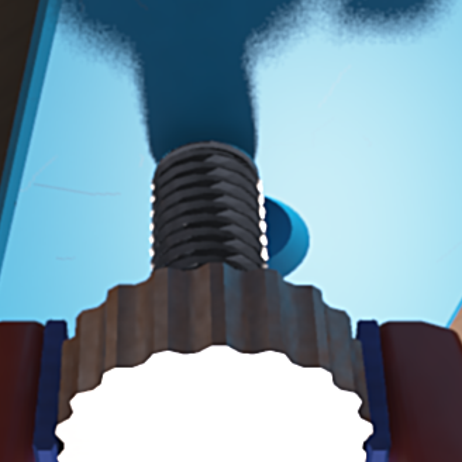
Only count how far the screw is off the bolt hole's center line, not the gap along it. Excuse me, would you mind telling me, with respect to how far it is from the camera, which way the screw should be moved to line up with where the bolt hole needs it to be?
Farther from the camera
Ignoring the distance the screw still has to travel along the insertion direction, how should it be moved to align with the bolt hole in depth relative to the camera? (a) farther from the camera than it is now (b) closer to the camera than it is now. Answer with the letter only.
a
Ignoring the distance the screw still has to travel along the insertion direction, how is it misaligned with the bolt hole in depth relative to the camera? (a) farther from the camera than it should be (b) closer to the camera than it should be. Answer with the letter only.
b
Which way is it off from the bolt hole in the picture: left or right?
Left
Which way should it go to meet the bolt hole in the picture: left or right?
Right
